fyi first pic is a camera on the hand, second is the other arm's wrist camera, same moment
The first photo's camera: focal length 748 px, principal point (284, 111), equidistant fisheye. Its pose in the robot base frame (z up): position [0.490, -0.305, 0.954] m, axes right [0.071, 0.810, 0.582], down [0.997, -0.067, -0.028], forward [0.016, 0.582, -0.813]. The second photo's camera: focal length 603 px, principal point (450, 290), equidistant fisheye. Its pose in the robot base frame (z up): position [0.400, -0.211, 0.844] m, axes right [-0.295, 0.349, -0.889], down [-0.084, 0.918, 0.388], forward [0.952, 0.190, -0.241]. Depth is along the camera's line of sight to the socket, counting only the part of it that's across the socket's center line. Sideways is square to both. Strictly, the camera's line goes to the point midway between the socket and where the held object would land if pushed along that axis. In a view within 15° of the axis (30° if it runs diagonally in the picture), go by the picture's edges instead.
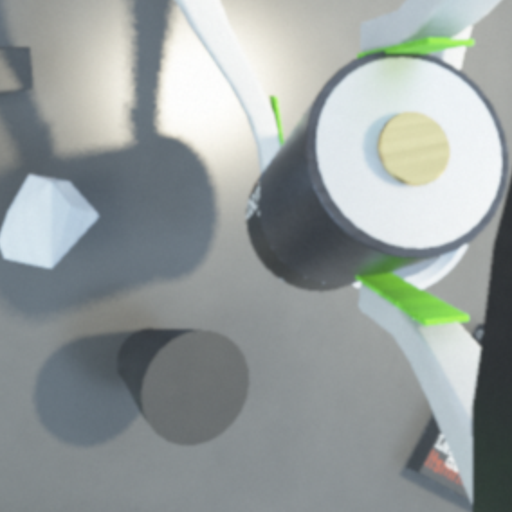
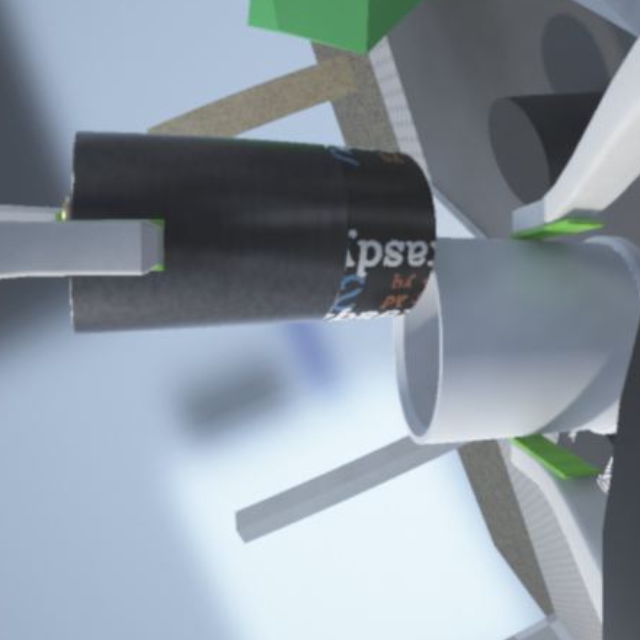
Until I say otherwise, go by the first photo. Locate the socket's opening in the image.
(399, 209)

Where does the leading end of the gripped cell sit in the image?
(318, 219)

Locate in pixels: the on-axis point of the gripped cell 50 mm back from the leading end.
(389, 167)

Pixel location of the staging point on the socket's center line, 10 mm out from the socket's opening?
(415, 214)

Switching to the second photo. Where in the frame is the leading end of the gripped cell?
(392, 234)

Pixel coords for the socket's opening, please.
(413, 340)

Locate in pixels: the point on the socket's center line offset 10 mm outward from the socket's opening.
(365, 341)

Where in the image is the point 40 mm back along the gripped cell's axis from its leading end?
(190, 231)

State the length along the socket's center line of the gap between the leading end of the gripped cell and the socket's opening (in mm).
5 mm

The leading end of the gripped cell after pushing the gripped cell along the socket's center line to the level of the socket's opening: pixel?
(416, 234)

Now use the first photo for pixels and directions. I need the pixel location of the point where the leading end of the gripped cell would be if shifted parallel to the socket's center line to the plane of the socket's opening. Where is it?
(312, 216)

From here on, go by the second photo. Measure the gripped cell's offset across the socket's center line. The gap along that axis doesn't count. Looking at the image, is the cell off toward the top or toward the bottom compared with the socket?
It's off toward the top of the image.

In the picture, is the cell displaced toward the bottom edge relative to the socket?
No

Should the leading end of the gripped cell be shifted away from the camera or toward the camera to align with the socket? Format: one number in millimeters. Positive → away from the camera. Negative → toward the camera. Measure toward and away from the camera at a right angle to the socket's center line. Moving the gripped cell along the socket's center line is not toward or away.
2

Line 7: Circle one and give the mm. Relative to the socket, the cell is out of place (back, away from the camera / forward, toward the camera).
Forward, toward the camera, 2 mm

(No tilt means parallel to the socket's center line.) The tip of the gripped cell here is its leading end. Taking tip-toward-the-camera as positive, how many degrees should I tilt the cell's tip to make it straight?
18.0 degrees

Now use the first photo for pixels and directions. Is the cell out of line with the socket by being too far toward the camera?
Yes
